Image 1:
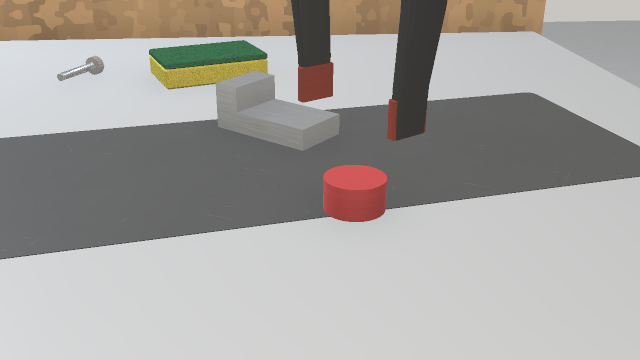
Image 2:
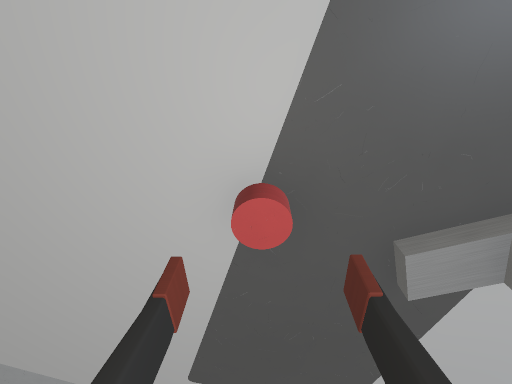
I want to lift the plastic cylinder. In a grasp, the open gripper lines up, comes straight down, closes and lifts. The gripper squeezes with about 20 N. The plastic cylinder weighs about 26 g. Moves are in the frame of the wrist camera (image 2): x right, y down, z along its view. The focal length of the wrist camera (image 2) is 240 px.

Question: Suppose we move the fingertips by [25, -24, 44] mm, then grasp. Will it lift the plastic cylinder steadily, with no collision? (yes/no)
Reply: no

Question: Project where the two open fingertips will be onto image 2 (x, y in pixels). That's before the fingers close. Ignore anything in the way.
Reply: [239, 219] and [357, 217]

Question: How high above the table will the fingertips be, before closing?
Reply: 12 mm

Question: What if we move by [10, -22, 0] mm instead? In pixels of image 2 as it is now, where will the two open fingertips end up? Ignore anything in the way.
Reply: [205, 233] and [365, 230]

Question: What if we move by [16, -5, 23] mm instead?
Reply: [223, 254] and [358, 252]

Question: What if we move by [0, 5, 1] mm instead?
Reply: [187, 284] and [345, 283]
